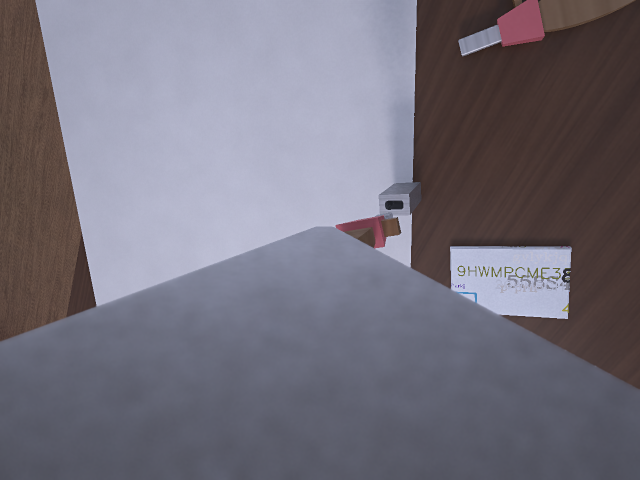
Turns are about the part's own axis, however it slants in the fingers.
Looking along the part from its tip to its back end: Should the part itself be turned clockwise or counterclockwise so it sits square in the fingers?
Counterclockwise
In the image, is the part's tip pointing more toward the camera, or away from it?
Away
